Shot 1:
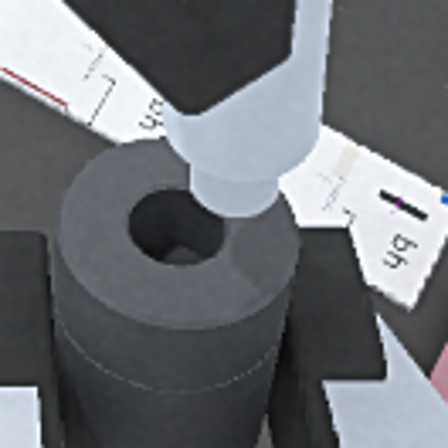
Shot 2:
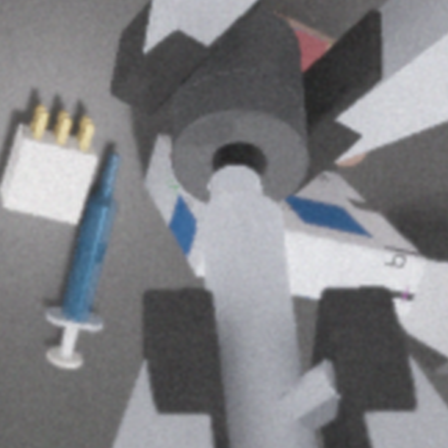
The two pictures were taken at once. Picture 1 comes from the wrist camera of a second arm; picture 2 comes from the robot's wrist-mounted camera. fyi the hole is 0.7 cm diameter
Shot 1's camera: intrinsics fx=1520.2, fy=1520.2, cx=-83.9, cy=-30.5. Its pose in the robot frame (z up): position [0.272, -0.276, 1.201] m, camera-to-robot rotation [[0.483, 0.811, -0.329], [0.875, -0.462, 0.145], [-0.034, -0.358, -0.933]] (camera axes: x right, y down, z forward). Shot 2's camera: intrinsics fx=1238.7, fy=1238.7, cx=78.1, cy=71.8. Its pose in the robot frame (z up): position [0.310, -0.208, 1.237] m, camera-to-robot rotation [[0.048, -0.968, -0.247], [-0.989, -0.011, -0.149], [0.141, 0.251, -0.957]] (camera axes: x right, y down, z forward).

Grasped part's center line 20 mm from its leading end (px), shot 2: (250, 305)
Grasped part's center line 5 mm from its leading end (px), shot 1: (238, 136)
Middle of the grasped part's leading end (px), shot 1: (234, 181)
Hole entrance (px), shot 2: (239, 164)
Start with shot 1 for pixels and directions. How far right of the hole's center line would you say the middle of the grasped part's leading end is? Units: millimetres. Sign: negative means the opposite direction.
3.5
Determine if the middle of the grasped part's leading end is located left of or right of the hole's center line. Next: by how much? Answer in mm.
3.5 mm right
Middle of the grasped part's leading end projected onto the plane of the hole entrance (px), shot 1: (222, 256)
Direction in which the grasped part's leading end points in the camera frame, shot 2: [0.01, -0.58, 0.81]
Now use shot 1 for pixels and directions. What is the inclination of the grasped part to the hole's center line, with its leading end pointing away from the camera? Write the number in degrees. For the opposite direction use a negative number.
5.0
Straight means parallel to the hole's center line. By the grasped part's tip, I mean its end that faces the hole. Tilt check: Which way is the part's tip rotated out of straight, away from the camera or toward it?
The tip is rotated 5.0° away from the camera.
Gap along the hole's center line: 8.2 mm
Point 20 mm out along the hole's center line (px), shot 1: (201, 26)
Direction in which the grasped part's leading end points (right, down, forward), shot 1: [0.09, 0.68, 0.72]
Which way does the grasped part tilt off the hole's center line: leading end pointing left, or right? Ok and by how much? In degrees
2.1 degrees right
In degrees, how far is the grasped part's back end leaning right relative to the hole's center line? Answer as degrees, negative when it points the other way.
-2.1
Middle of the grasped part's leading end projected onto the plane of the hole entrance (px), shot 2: (234, 139)
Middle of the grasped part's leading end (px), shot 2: (234, 183)
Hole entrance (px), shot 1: (177, 223)
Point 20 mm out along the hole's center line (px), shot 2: (239, 279)
